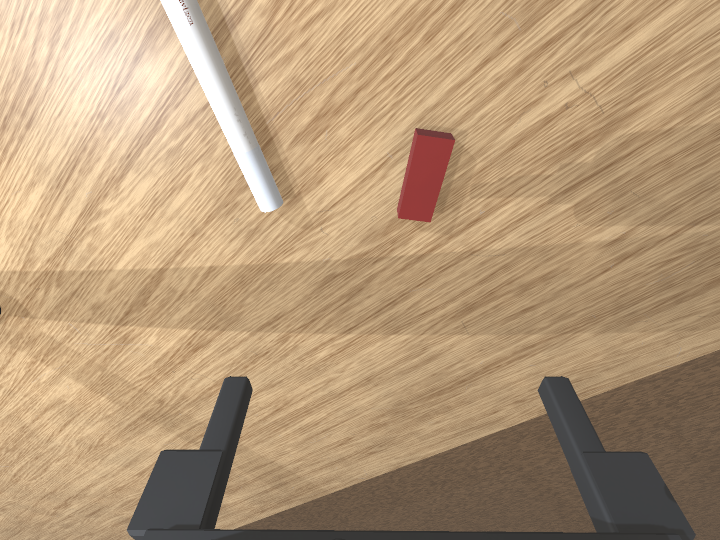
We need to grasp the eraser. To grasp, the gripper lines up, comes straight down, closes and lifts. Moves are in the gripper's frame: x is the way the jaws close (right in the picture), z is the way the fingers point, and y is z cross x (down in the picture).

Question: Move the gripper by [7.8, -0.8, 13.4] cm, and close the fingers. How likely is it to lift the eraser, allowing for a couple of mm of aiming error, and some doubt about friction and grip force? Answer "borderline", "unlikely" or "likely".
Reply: unlikely
